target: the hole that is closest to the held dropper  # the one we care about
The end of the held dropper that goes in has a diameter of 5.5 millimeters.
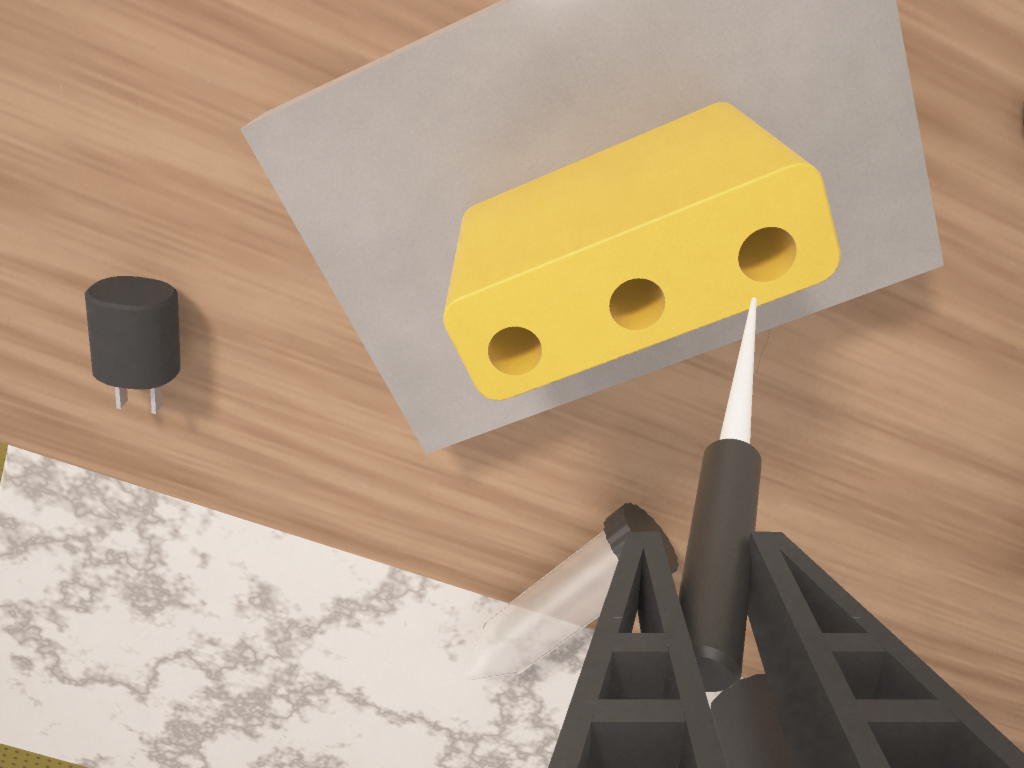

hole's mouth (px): (767,254)
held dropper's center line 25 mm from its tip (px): (744,366)
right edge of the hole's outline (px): (796,254)
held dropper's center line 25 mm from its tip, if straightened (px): (787,350)
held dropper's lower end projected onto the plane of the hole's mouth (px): (743,283)
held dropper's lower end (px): (754,299)
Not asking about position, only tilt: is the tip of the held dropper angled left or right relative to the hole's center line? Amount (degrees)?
17° right
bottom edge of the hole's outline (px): (763,281)
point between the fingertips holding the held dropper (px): (700,561)
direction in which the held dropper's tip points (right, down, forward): [0.29, -0.60, 0.75]
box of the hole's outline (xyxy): [738, 226, 796, 281]
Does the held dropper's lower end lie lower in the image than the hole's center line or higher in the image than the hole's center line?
lower
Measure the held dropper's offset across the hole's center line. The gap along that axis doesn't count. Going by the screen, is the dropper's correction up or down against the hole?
The correction is up on the screen.
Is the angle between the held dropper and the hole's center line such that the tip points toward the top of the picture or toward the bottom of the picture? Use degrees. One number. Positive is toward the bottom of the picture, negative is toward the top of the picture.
-10
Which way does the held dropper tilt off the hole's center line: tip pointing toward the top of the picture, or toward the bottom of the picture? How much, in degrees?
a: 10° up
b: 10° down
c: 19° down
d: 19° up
a
